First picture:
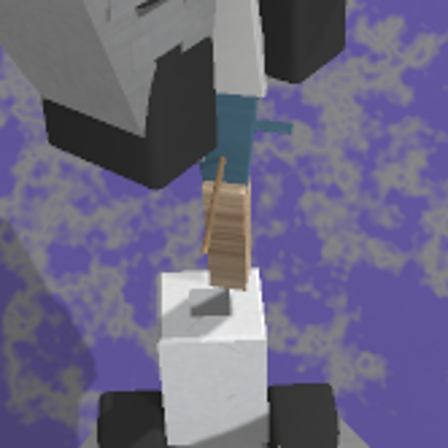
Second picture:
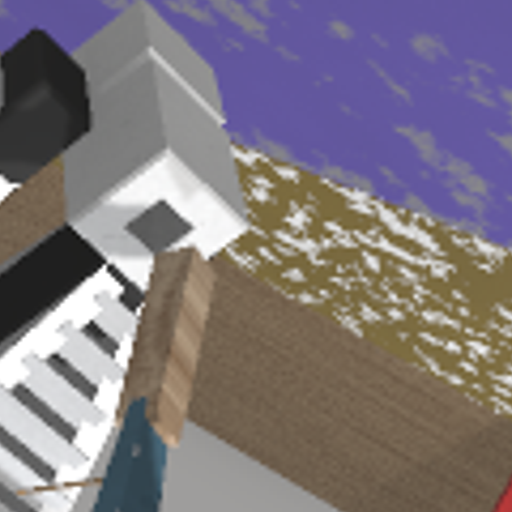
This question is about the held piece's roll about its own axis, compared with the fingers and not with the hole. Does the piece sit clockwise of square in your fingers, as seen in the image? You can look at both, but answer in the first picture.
No

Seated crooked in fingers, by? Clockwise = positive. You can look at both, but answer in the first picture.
-29°

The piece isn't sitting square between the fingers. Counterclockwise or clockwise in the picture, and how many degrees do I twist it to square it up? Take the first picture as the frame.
Clockwise, 29°

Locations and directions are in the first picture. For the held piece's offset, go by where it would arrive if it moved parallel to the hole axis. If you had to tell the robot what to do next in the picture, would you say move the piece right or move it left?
I'd say move it left.

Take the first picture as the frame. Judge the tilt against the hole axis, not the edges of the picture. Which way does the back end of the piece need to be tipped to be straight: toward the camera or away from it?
The back end needs to be tipped away from the camera.

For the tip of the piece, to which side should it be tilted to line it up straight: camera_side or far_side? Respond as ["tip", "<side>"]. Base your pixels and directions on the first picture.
["tip", "camera_side"]

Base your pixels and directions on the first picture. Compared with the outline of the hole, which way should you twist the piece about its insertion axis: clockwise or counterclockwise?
Twist it counterclockwise.

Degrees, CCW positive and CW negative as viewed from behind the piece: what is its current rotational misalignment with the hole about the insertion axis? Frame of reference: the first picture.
-13°

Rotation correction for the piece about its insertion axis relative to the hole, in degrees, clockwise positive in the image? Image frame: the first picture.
-13
